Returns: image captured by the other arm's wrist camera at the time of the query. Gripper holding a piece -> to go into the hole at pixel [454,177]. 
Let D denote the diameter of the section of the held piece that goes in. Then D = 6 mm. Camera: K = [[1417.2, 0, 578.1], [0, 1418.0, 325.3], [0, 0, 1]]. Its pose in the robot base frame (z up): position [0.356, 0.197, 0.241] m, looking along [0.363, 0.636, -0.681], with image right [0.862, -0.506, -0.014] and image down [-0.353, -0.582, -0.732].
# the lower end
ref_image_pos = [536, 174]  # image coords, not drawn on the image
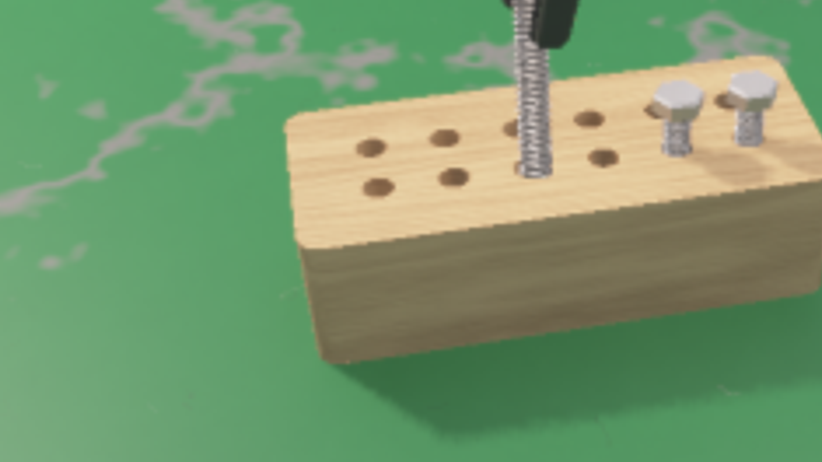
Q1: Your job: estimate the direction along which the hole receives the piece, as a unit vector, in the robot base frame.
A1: [0.00, 0.00, -1.00]

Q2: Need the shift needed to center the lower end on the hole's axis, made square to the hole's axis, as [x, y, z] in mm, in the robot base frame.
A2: [0.6, 37.0, 0.0]
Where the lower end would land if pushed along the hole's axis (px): [540, 280]

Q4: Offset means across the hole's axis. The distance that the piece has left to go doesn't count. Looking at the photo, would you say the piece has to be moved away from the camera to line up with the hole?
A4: Yes

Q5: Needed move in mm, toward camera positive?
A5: -33.6 mm
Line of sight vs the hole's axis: 53°

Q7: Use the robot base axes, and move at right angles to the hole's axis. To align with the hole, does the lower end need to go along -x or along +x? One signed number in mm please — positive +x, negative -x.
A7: 0.6
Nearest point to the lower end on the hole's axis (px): [444, 74]
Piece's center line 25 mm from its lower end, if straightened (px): [531, 50]
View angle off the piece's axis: 72°

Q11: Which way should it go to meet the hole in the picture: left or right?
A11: Left

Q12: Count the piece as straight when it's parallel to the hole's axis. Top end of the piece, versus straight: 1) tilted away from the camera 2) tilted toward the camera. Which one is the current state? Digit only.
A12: 1

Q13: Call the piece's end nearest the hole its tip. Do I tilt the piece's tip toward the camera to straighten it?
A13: No.

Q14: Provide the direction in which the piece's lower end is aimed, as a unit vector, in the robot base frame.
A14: [-0.15, -0.28, -0.95]
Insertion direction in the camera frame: [0.01, 0.73, 0.68]
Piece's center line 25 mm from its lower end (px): [530, 31]
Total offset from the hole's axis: 37.0 mm
